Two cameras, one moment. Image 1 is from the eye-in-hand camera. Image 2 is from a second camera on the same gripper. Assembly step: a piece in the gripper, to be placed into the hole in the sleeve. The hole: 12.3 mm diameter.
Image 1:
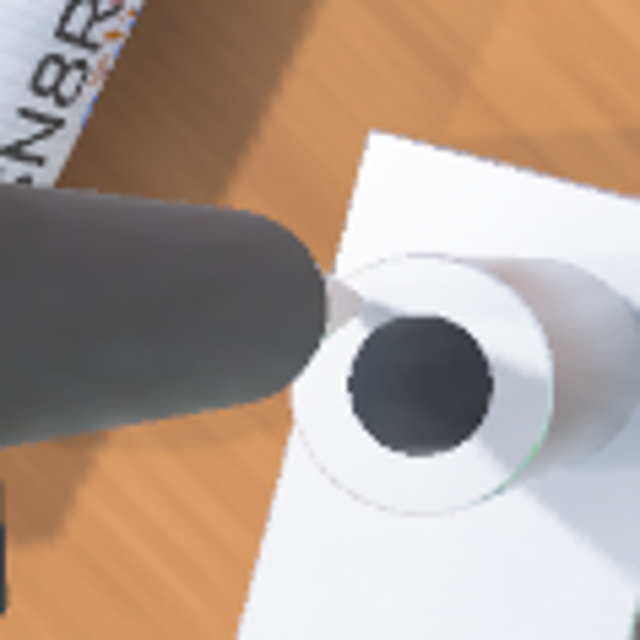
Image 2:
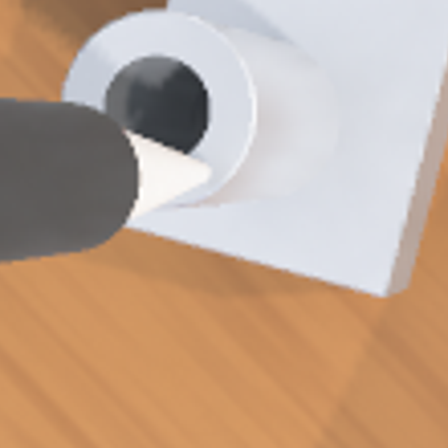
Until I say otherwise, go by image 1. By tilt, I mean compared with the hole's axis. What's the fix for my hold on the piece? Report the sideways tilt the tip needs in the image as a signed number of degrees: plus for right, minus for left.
3°

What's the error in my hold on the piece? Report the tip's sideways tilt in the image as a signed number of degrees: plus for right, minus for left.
-3°

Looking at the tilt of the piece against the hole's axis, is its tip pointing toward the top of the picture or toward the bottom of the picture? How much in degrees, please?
0°

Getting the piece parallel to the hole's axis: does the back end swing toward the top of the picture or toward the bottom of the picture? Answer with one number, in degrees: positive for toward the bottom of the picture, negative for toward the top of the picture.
0

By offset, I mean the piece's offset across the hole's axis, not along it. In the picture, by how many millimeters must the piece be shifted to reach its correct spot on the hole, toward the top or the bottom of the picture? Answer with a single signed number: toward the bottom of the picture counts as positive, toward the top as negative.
+7.0 mm

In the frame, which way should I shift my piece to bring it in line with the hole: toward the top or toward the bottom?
bottom
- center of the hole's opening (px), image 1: [420, 385]
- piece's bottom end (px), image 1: [349, 303]
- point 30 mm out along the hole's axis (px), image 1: [319, 403]
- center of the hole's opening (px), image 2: [156, 110]
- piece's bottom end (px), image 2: [199, 172]
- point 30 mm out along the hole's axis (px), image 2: [67, 102]
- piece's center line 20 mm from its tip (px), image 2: [137, 174]
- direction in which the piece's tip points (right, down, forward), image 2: [0.12, -0.03, 0.99]
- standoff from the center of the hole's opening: 2.0 mm
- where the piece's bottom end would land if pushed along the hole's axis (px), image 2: [204, 172]
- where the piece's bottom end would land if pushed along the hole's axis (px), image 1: [356, 303]
